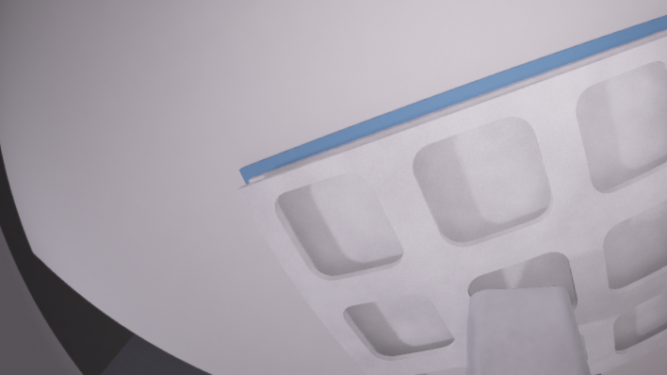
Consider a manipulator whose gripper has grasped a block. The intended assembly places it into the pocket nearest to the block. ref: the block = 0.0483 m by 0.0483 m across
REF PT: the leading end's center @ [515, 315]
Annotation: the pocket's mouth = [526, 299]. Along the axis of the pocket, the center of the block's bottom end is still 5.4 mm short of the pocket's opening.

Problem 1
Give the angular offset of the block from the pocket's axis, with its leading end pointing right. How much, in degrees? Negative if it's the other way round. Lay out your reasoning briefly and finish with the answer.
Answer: Leading end at [515, 315]
30 mm back along its center line: [521, 365]
If it were straight, that would be at [526, 360]
The difference has a component of 5.6 px left
At about 2.25 px/mm, that's 5.6 / 2.25 = 2.5 mm
Its rear end leans asin(2.5 / 30) = 5° that way, so its leading end points right
Answer: 5

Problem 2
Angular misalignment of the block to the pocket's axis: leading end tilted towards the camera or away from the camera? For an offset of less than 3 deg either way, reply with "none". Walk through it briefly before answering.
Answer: Leading end at [515, 315]
30 mm back along its center line: [521, 365]
If it were straight, that would be at [526, 360]
The difference has a component of 4.3 px away from the camera
At about 1.12 px/mm, that's 4.3 / 1.12 = 3.8 mm
Its rear end leans asin(3.8 / 30) = 7° that way, so its leading end points towards the camera
Answer: towards

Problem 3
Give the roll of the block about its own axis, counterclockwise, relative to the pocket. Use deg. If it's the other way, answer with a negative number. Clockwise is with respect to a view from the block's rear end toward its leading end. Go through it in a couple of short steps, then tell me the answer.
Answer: Across its leading end, its midline runs from [469, 316] to [559, 312]
Matched to the pocket, that would run from [471, 325] to [559, 303]
So it's rolled about 20° clockwise
Answer: -20

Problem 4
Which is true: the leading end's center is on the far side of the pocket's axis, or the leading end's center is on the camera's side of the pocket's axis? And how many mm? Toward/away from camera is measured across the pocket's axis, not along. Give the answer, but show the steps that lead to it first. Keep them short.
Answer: Leading end at [515, 315], pocket at [526, 299]
Gap along the axis ≈ 5.4 mm
Pushed straight in, it lands at [513, 308]
Its miss has a component of 5.8 px away from the camera
Scale that way ≈ 1.25 px/mm
Offset = 5.8 / 1.25 = 4.6 mm
Answer: far side, 4.6 mm

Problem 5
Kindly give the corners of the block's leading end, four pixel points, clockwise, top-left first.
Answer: [471, 289], [569, 284], [550, 335], [467, 339]

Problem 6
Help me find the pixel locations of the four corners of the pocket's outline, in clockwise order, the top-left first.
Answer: [461, 280], [565, 245], [579, 311], [491, 340]

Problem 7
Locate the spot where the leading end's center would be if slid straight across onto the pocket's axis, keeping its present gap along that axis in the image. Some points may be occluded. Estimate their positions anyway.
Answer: [528, 306]

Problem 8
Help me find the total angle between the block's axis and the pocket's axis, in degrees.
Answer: 9 deg
